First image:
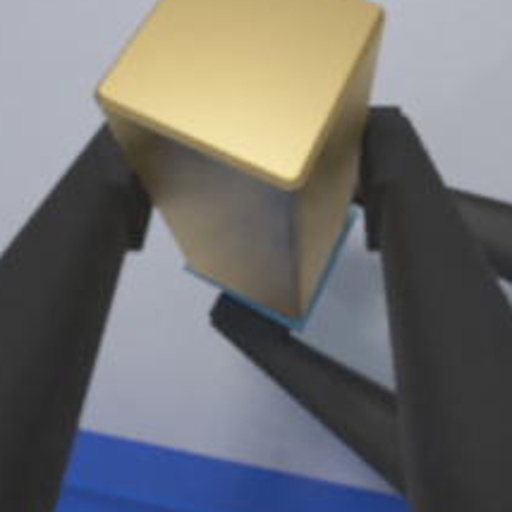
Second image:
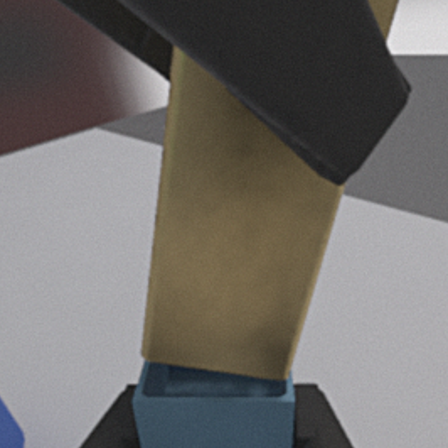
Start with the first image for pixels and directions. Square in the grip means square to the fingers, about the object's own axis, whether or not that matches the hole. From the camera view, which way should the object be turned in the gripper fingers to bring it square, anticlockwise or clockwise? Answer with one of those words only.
anticlockwise
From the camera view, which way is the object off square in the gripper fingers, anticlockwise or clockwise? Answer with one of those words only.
clockwise
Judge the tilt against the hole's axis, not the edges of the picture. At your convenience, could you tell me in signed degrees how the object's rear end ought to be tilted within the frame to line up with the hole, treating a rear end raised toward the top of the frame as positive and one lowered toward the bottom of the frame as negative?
-13.3°
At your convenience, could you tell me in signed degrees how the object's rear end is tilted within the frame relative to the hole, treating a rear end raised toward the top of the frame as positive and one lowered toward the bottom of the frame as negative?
+13.3°
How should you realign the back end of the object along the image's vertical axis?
Tilt it down
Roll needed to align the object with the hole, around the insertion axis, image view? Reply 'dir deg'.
cw 1.8
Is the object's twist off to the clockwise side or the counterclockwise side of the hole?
counterclockwise
